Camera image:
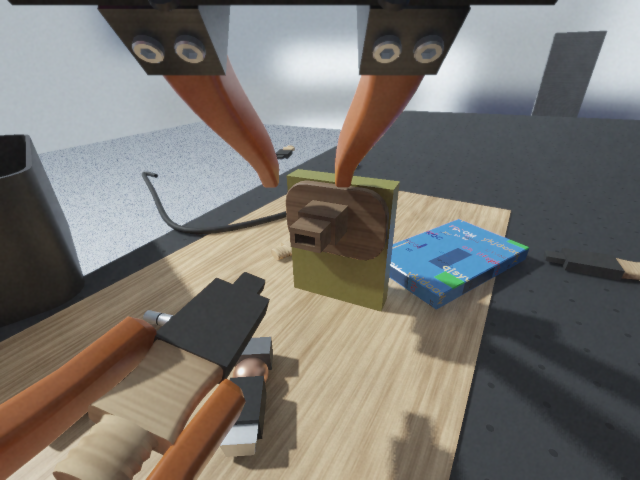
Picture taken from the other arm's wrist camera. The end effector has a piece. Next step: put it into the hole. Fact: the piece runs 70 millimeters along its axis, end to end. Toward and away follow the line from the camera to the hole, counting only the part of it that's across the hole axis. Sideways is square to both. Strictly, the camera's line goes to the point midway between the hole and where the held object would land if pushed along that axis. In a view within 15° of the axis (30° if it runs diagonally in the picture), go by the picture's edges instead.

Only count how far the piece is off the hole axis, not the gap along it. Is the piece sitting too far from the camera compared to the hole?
Yes
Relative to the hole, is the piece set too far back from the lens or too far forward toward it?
Too far back from the lens, 4.4 mm.
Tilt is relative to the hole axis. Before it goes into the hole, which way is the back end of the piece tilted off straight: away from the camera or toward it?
The back end is tilted 11° toward the camera.
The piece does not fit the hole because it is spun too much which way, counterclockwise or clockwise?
clockwise
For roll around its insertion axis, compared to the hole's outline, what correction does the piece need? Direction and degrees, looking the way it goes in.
Counterclockwise 16°
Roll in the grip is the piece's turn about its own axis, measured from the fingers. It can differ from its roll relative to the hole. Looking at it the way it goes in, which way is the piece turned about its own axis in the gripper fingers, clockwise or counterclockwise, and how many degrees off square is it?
7° counterclockwise
